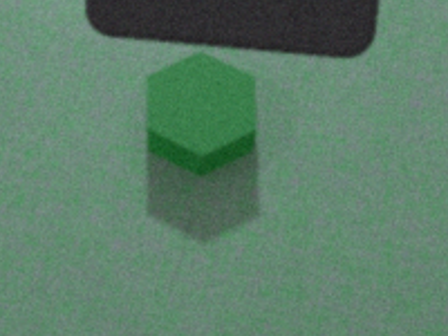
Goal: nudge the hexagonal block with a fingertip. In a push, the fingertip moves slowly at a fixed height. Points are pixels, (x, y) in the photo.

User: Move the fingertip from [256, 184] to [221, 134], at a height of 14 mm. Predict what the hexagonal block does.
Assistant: It slides along with almost no turn.
